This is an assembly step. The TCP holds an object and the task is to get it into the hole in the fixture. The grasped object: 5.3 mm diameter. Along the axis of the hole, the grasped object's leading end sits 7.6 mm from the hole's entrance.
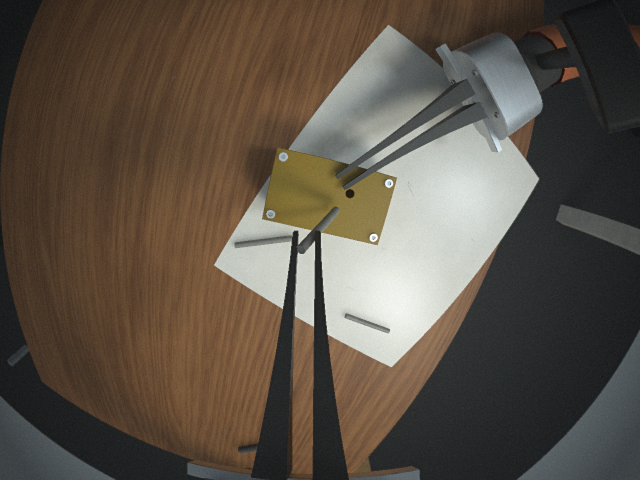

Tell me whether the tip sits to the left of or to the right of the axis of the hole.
left

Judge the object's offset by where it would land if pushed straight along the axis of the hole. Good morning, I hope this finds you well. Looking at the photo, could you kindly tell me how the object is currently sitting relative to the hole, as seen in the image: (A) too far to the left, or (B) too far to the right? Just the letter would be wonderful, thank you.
A

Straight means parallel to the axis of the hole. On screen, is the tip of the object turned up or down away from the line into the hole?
up

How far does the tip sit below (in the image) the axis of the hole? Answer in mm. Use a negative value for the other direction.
10.2

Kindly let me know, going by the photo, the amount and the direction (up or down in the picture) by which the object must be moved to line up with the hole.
Up, 10.2 mm

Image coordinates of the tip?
(336, 210)

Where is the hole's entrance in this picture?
(350, 193)

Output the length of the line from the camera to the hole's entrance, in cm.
18.8 cm

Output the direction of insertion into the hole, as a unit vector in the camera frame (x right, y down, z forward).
[-0.04, -0.28, 0.96]

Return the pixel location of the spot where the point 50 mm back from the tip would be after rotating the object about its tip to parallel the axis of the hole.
(346, 228)

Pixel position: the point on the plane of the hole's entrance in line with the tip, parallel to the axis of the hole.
(335, 208)
